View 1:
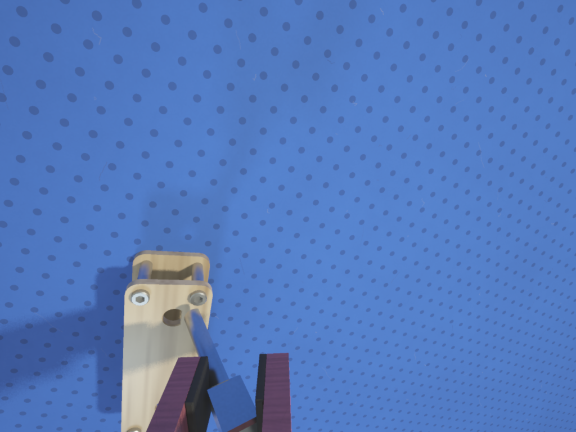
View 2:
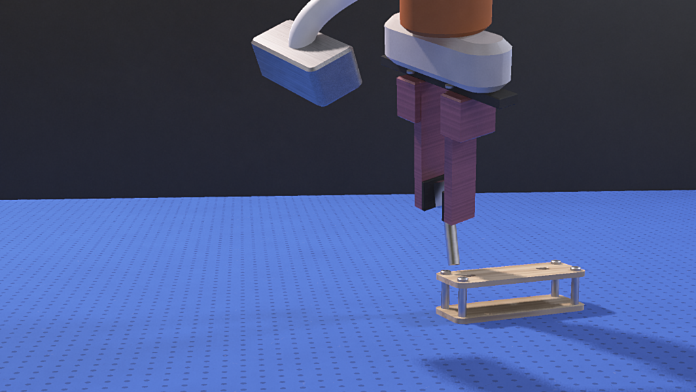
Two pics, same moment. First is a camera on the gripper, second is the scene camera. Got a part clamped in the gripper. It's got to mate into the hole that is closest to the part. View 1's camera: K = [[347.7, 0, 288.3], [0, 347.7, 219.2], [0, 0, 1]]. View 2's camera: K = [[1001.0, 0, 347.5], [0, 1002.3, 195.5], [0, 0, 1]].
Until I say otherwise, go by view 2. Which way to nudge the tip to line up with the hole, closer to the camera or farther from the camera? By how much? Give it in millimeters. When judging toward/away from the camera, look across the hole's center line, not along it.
3.4 mm closer
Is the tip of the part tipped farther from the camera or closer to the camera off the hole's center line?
Closer
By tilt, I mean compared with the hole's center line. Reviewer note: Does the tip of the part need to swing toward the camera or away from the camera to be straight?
The tip needs to swing 13.0° away from the camera.
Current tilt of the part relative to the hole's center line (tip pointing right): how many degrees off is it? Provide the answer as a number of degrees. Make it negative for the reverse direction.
6.8
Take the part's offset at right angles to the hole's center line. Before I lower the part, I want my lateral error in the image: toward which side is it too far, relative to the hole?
The left.
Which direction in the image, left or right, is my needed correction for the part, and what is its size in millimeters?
Right, 8.3 mm
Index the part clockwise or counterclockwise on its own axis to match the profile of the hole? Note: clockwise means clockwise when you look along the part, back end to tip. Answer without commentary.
Clockwise
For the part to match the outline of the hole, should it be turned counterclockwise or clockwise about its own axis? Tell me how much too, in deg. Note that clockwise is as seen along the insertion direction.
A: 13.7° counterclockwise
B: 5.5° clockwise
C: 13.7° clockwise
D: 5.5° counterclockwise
C
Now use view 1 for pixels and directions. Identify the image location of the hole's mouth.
(173, 317)
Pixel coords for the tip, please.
(193, 315)
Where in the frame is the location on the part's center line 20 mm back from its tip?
(209, 353)
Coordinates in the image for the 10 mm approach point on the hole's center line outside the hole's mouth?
(172, 336)
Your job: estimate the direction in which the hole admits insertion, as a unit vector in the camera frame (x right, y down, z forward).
[-0.25, -0.44, 0.86]
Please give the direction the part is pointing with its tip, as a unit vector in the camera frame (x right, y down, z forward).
[-0.48, -0.45, 0.75]
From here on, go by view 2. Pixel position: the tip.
(454, 265)
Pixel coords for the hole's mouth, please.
(467, 275)
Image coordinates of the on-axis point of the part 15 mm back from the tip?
(451, 240)
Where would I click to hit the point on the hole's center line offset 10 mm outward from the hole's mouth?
(468, 258)
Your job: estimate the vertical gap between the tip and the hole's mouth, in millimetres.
5.2
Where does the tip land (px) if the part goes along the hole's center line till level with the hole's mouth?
(453, 273)
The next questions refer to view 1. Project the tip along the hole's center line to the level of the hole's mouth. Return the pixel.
(193, 306)
